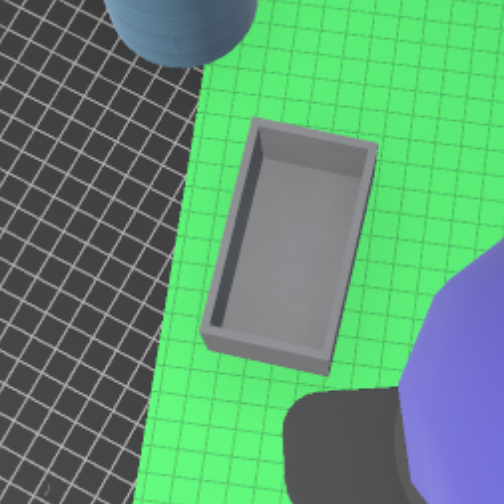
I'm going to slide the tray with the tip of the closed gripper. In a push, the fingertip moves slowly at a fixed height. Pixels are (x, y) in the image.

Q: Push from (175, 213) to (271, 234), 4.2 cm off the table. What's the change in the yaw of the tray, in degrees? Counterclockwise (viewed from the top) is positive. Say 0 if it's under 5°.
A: 0

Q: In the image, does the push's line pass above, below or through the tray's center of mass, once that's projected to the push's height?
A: Through it

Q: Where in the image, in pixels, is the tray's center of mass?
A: (291, 251)

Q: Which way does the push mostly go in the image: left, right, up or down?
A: right
